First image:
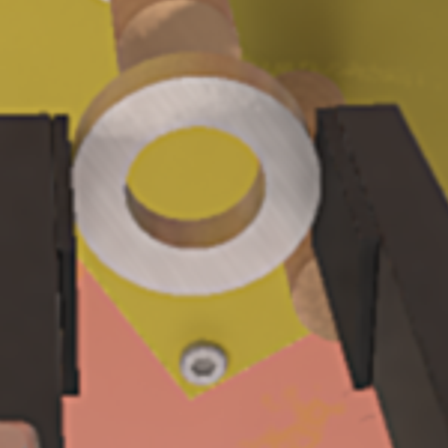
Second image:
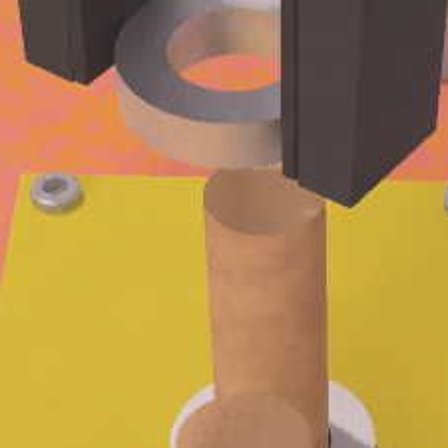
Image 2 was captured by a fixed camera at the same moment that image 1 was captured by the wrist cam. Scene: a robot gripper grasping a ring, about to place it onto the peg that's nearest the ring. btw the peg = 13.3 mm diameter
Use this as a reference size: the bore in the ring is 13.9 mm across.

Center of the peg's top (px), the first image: [178, 55]
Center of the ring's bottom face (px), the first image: [190, 159]
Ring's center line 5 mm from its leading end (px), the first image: [194, 183]
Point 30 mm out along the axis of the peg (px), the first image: [203, 193]
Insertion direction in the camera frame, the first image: [0.00, -0.43, 0.90]
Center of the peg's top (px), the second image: [264, 194]
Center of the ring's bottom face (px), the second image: [237, 95]
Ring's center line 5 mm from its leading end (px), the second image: [235, 56]
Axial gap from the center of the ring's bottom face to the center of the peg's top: 16.3 mm
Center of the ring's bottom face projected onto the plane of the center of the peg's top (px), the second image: [242, 213]
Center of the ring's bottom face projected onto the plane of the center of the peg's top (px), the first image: [177, 87]

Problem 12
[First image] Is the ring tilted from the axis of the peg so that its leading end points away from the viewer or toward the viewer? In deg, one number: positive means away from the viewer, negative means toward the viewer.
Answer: 1

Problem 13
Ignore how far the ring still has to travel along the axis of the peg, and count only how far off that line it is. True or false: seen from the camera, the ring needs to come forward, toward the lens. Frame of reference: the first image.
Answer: True

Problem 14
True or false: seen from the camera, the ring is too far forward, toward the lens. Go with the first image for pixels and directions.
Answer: False
